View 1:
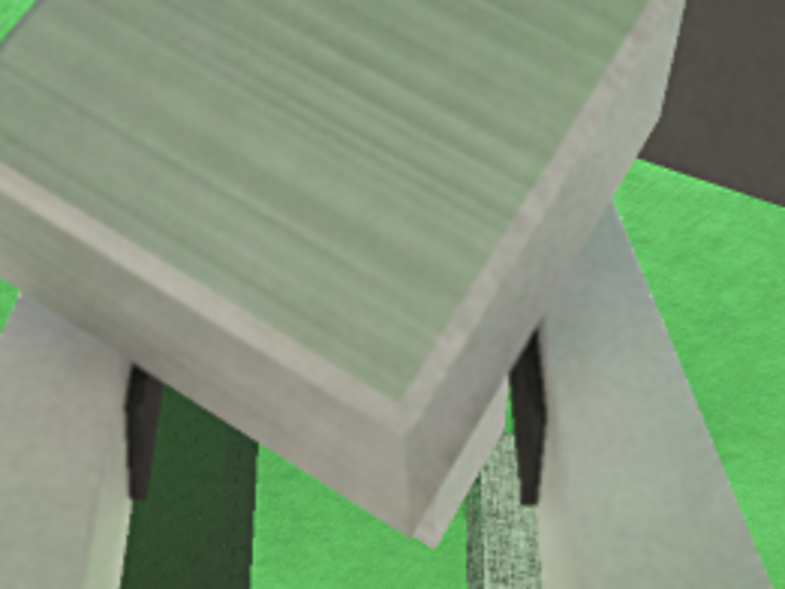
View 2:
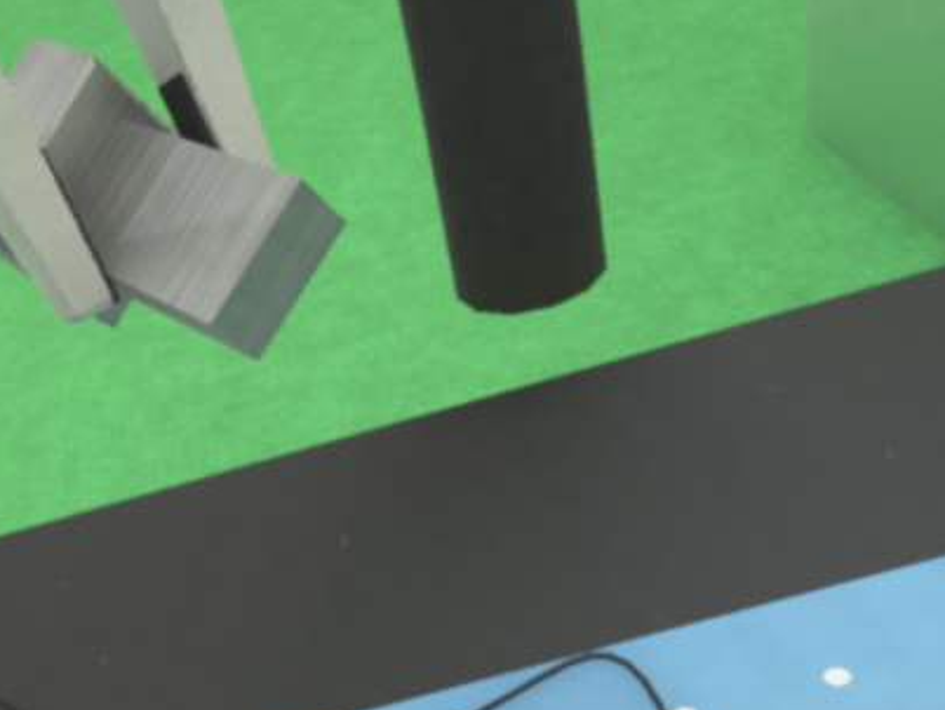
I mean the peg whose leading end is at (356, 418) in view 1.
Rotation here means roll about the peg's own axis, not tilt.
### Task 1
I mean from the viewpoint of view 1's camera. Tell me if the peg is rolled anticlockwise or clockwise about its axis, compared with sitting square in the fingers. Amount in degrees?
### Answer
32° clockwise
